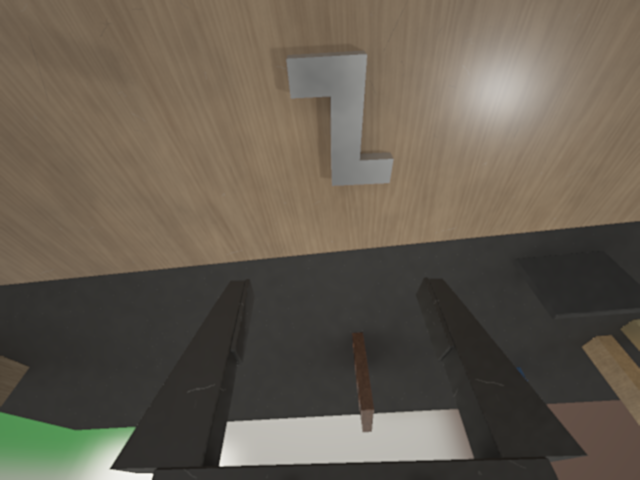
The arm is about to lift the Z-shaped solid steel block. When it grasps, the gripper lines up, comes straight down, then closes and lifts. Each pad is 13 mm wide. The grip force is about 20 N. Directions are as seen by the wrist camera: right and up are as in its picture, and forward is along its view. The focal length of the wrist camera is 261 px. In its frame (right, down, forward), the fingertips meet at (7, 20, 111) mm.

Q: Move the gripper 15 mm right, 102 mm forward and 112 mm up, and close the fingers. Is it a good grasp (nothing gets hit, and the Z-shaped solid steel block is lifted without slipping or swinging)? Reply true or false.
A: true

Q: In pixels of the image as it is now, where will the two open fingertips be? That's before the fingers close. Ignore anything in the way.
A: (303, 126) and (390, 126)
